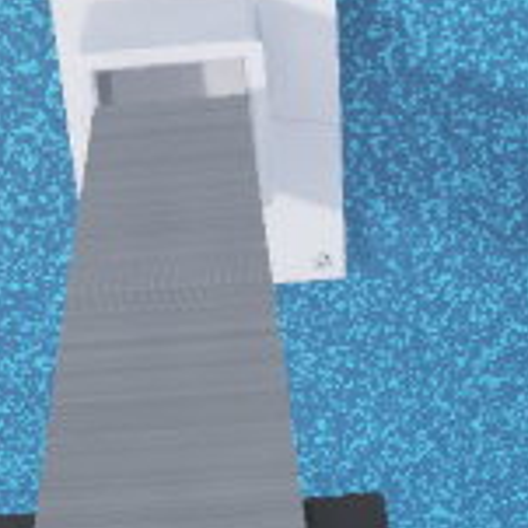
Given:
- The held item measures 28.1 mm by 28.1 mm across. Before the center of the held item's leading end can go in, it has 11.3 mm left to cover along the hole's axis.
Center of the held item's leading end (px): (176, 168)
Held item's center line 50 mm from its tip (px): (177, 318)
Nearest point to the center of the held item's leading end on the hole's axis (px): (176, 161)

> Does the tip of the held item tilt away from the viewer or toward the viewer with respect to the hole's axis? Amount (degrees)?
Away, 1.1 degrees
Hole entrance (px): (176, 134)
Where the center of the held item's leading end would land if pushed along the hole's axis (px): (176, 141)
